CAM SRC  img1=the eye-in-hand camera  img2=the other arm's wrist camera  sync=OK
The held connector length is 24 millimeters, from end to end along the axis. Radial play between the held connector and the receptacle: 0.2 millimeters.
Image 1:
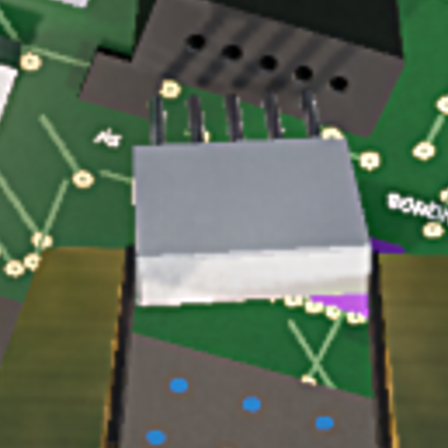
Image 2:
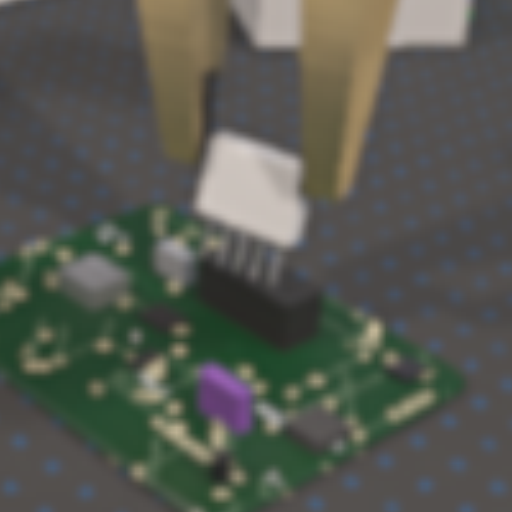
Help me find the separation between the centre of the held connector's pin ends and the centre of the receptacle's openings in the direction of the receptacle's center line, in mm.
0.9
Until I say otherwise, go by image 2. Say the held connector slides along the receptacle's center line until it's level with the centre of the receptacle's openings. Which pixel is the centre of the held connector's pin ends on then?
(236, 273)
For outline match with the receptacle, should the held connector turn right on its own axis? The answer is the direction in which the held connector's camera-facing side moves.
No
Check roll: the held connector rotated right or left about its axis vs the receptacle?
Right
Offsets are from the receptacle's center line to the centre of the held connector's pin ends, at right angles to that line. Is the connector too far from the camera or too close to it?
Too close to the camera, by 1.6 mm.
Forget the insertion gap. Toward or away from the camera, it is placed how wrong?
Too much toward the camera
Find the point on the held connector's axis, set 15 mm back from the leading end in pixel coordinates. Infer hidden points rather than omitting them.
(253, 195)
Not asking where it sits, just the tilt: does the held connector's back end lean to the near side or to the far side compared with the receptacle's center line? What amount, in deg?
3.7° to the far side
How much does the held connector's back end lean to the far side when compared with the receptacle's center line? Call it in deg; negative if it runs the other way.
+3.7
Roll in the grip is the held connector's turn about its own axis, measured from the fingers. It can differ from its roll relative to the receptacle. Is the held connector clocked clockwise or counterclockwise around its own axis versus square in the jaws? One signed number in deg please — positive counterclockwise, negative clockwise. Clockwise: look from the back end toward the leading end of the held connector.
+0.3
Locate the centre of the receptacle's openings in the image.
(260, 271)
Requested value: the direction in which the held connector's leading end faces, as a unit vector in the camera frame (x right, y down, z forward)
[-0.21, 0.89, 0.40]
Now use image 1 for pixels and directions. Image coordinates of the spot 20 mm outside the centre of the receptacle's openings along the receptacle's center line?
(267, 231)
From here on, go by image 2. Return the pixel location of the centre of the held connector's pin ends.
(236, 269)
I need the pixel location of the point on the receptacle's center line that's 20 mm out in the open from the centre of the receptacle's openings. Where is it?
(268, 173)
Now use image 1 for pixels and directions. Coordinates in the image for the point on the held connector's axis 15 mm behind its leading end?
(245, 206)
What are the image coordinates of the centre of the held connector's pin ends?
(231, 99)
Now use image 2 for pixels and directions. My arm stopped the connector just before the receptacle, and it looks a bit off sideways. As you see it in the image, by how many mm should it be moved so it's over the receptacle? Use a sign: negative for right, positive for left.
-4.4 mm
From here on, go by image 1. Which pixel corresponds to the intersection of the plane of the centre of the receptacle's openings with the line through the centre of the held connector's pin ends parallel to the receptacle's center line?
(231, 92)
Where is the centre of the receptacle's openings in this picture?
(267, 64)
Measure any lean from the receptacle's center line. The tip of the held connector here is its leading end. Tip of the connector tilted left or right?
Left
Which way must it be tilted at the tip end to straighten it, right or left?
right
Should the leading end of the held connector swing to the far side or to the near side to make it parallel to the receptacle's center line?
Near side
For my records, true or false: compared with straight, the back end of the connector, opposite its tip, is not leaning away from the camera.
True
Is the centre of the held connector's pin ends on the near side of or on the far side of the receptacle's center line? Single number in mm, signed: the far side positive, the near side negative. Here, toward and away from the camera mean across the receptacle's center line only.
+3.3
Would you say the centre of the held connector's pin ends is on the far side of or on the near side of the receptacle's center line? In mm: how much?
3.3 mm to the far side
